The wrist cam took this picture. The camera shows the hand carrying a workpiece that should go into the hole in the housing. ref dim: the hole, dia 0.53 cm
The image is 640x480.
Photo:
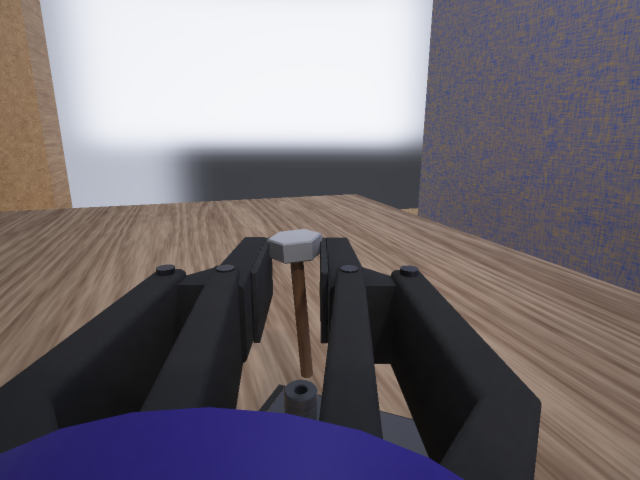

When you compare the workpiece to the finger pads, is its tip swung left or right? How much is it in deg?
4° right
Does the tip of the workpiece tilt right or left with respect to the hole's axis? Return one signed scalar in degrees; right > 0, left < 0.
4
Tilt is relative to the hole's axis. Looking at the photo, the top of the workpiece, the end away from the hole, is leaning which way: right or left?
left
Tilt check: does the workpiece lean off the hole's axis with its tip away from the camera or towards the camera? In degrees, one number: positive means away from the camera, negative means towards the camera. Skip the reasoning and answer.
1
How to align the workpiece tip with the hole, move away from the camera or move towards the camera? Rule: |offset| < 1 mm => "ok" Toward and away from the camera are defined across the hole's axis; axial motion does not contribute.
Away
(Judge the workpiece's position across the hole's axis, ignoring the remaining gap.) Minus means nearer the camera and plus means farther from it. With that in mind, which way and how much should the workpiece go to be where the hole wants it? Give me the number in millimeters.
+3 mm
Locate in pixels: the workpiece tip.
(307, 375)
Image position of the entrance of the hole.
(300, 389)
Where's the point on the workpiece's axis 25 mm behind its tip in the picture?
(301, 316)
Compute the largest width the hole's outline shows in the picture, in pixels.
13
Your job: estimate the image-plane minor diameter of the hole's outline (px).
8
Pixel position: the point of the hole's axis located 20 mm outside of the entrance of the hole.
(300, 343)
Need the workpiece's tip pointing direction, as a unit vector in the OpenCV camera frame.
[0.07, 0.96, 0.27]
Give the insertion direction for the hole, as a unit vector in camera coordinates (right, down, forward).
[0.00, 0.97, 0.26]
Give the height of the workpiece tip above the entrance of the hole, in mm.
8
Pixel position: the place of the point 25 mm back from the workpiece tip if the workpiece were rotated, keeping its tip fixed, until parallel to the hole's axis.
(306, 315)
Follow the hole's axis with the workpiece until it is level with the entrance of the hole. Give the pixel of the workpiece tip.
(307, 393)
